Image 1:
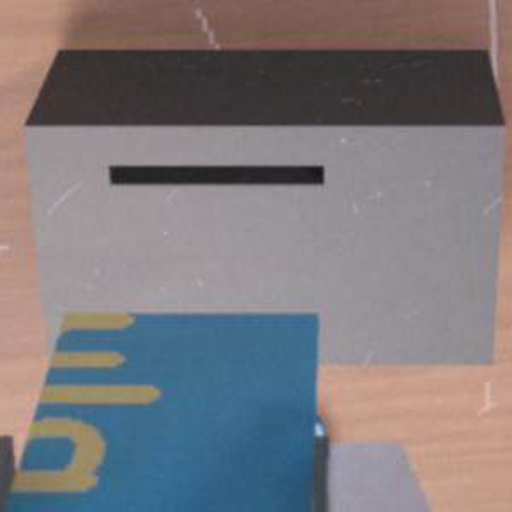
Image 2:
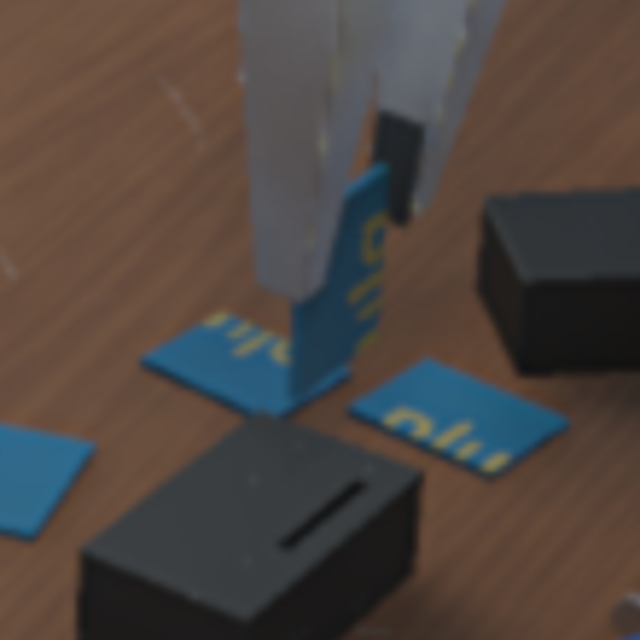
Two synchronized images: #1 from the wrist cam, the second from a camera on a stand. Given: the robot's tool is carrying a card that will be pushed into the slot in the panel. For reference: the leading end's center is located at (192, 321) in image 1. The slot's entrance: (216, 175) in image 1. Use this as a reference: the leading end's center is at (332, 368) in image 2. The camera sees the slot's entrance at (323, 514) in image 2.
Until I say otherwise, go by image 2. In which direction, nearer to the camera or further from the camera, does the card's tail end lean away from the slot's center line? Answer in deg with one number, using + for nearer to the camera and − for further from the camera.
0
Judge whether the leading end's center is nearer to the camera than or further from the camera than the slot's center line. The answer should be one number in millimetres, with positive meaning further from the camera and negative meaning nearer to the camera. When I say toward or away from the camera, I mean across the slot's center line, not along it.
0
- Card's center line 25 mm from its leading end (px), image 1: (162, 507)
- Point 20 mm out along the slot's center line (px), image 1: (200, 273)
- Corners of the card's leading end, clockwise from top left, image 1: (65, 311), (318, 311), (318, 330), (67, 330)
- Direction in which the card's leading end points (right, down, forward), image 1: [0.00, -0.41, 0.91]
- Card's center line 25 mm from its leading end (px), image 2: (341, 232)
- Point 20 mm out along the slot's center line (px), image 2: (329, 412)
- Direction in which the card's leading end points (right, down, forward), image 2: [0.06, 0.86, 0.51]
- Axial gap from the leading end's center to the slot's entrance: 28 mm
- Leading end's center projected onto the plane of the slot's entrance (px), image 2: (323, 514)
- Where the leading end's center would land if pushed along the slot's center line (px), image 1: (216, 175)
